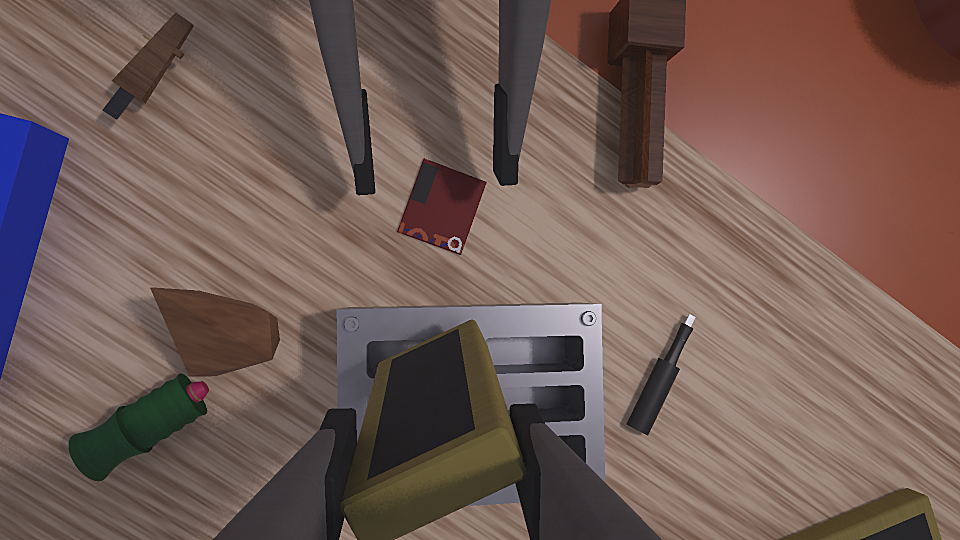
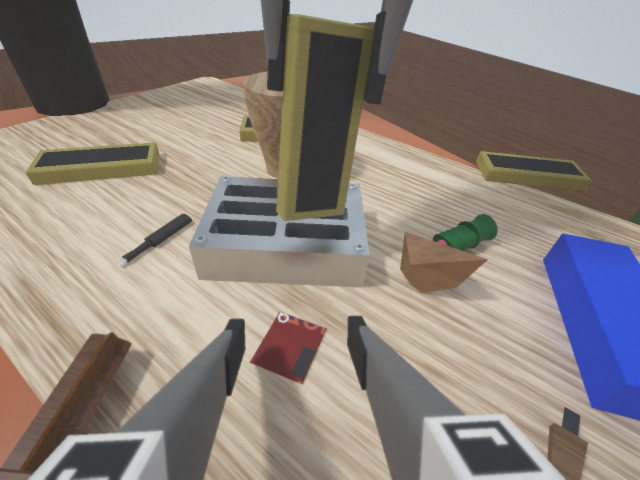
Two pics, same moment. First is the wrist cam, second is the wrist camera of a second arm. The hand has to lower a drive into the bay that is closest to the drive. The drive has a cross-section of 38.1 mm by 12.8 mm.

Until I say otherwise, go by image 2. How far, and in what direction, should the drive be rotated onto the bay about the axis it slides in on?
25.1 degrees clockwise

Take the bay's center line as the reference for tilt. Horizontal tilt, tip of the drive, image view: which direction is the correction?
Right

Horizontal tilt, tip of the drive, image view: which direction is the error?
Left

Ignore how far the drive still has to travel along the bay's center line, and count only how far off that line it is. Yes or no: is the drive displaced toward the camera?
Yes

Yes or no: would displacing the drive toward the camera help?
No

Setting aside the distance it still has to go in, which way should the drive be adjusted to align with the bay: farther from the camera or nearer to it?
Farther

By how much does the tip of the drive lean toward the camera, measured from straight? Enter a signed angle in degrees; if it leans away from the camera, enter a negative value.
11.3°

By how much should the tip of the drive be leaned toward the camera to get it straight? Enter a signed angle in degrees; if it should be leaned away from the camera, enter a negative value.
-11.3°

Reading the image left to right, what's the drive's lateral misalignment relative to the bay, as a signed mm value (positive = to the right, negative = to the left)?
-4.4 mm

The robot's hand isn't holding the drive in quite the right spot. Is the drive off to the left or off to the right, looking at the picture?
It's off to the left.

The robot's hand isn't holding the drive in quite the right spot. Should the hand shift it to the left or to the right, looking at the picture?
It should shift it to the right.

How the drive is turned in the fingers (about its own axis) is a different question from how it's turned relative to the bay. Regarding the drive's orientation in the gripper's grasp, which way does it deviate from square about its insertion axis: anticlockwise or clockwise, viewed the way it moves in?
Anticlockwise
